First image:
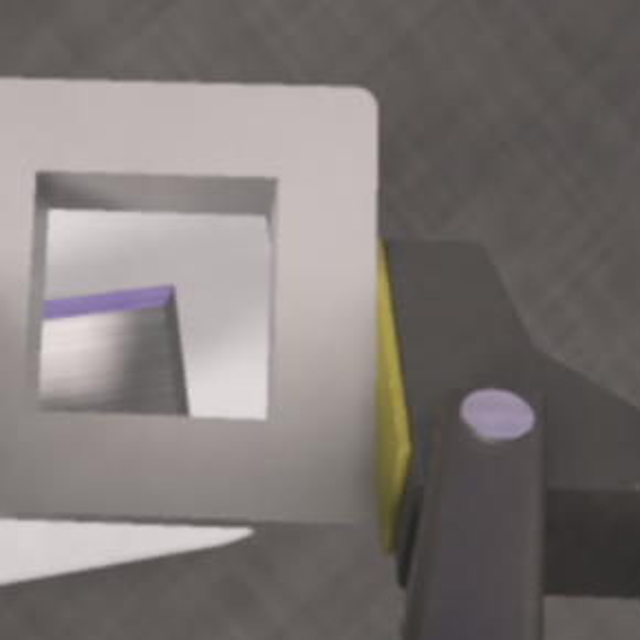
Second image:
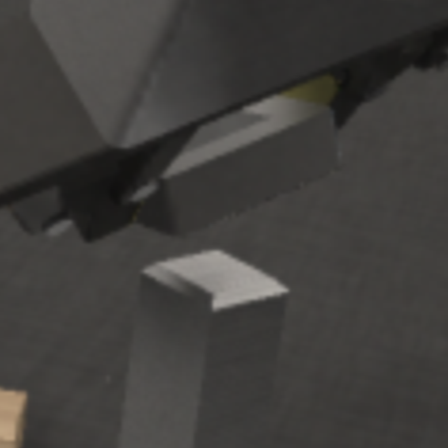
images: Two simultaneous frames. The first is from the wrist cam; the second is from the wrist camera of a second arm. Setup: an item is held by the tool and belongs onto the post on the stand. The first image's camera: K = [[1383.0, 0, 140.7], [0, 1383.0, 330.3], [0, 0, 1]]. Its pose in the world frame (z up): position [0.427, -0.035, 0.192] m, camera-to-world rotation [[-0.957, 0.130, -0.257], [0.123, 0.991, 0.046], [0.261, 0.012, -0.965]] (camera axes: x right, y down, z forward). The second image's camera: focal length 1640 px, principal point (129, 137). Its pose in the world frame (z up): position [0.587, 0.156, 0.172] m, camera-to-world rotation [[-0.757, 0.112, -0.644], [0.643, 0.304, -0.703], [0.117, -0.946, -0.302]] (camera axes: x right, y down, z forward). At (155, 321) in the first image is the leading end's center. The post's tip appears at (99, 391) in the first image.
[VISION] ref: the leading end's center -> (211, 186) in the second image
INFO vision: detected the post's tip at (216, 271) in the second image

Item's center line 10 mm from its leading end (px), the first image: (152, 293)
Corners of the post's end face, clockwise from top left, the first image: (13, 324), (163, 305), (182, 456), (33, 480)
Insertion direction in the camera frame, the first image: [-0.26, -0.01, 0.97]
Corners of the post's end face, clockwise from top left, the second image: (157, 263), (217, 250), (274, 279), (214, 294)
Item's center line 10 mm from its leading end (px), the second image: (198, 131)
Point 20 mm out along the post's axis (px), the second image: (232, 160)
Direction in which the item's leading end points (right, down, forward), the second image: [0.24, 0.93, 0.27]
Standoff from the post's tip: 12.9 mm
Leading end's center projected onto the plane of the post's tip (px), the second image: (202, 255)
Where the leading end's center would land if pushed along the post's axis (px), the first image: (117, 320)
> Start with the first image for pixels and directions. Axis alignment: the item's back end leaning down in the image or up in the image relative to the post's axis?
Up
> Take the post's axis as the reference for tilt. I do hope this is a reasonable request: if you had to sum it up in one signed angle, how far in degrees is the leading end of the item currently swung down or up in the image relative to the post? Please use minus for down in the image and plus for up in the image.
-12°
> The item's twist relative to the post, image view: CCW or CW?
CW
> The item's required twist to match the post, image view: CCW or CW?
CCW
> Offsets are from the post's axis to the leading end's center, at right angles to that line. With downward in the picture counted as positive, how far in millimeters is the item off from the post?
-6.6 mm
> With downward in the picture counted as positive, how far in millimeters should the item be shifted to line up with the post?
+6.6 mm
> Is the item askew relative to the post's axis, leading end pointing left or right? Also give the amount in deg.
17° right
